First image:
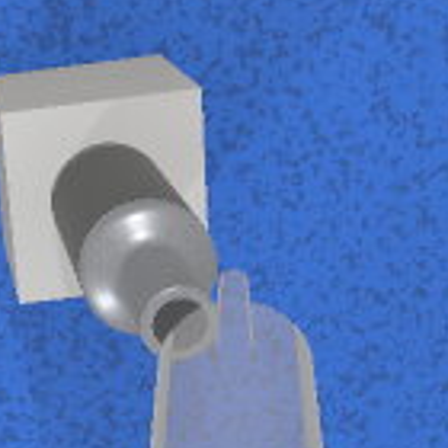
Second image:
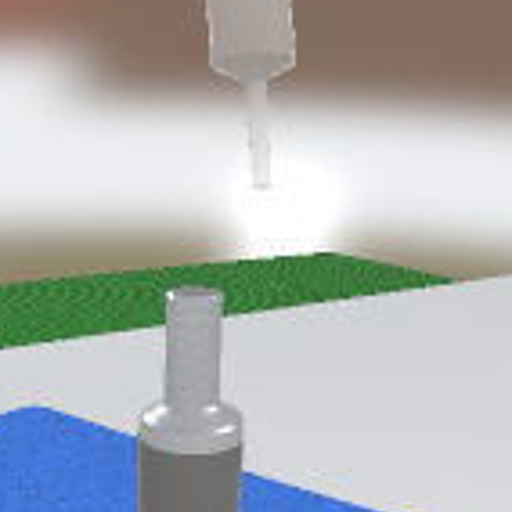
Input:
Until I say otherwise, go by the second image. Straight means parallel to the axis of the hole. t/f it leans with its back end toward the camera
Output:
false

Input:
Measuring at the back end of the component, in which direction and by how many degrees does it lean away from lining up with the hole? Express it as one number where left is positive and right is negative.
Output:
+4.8°

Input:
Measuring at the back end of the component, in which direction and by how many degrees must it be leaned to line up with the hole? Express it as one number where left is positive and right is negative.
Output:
-4.8°

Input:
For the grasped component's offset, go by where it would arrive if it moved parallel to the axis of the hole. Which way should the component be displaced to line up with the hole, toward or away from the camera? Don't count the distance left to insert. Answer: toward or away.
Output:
away

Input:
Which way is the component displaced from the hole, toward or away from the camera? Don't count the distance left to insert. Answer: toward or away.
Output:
toward

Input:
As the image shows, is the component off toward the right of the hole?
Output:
Yes
